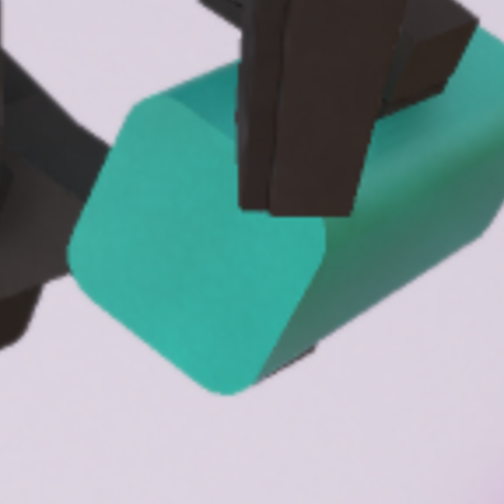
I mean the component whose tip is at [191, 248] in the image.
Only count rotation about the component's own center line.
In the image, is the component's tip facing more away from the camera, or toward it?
toward

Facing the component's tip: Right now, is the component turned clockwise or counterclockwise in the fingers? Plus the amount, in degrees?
clockwise, 3°

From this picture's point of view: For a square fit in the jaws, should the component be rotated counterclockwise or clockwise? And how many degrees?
counterclockwise, 3°

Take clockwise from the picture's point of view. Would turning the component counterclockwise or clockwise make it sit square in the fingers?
counterclockwise
